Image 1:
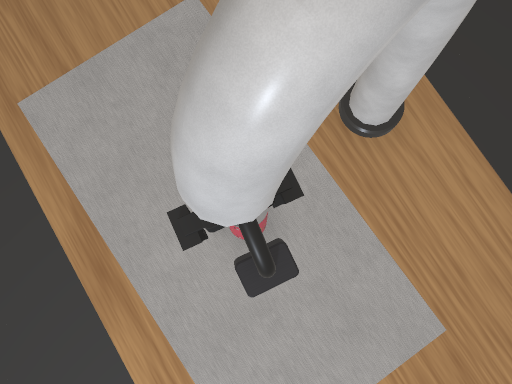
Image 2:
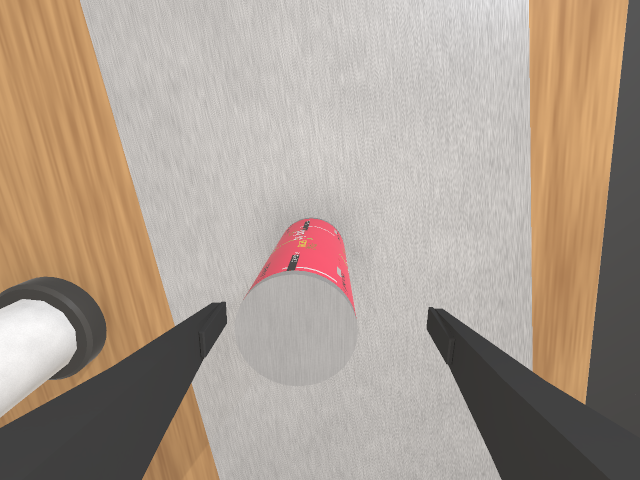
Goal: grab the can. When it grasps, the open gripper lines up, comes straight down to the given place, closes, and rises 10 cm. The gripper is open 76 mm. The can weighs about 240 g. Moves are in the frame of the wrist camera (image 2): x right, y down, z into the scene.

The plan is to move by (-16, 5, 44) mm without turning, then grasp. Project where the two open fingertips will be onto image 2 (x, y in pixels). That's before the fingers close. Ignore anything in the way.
(219, 304) and (367, 307)

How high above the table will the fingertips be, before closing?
106 mm

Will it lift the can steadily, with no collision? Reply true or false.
true
